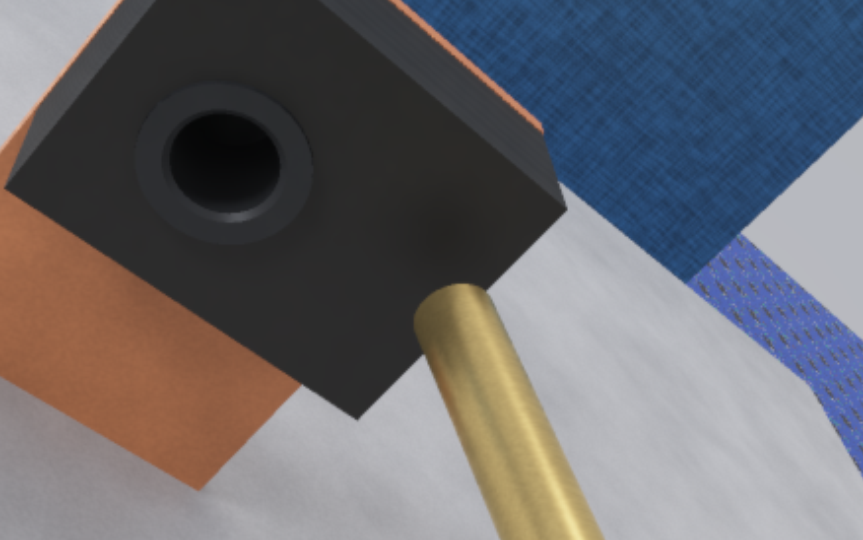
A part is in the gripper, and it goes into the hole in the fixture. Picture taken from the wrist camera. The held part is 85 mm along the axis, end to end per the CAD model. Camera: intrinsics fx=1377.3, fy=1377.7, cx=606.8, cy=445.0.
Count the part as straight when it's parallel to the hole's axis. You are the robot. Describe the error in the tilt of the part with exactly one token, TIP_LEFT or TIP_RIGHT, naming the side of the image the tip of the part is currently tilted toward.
TIP_LEFT

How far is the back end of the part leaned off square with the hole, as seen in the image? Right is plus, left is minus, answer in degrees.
12°

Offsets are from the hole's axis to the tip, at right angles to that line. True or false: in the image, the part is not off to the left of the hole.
True

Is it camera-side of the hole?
No.

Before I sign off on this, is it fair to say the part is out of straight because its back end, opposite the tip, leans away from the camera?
Yes
